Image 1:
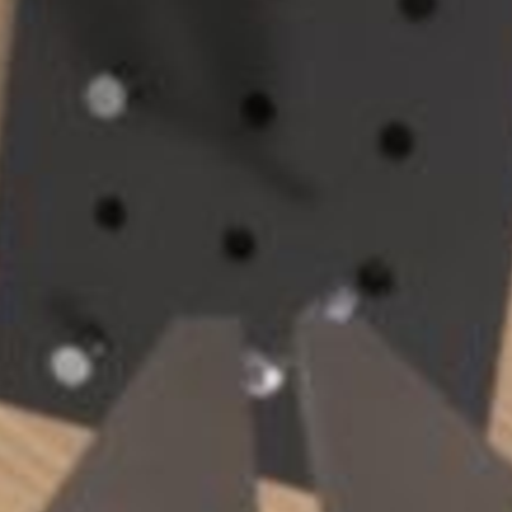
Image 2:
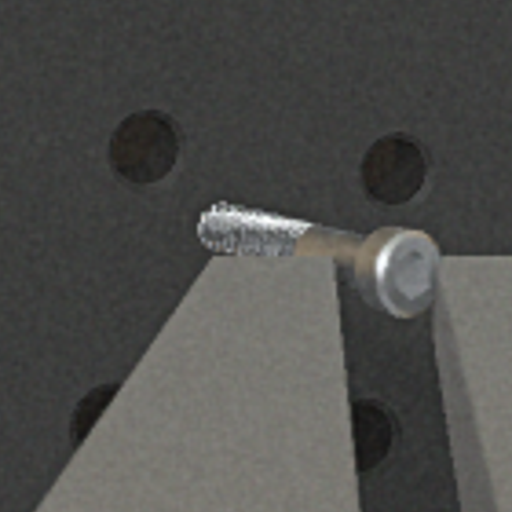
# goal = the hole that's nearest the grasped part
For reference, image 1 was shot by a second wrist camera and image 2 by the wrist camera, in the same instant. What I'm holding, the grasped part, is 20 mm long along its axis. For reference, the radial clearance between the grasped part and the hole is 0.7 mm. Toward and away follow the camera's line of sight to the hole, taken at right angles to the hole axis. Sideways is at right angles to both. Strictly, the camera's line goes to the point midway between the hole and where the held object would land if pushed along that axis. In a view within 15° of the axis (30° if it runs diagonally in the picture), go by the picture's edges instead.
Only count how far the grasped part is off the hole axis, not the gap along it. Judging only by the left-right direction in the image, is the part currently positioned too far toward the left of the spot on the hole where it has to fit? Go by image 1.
Yes
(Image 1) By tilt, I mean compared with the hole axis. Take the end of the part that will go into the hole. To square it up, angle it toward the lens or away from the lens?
Away from the lens
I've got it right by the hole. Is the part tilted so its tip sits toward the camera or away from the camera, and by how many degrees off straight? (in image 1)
Tip toward the camera, 11°
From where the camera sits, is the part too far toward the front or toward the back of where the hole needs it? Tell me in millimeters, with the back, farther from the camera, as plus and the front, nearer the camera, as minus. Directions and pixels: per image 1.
-1 mm
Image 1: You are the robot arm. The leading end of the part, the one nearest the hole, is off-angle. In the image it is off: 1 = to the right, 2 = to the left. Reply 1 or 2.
1
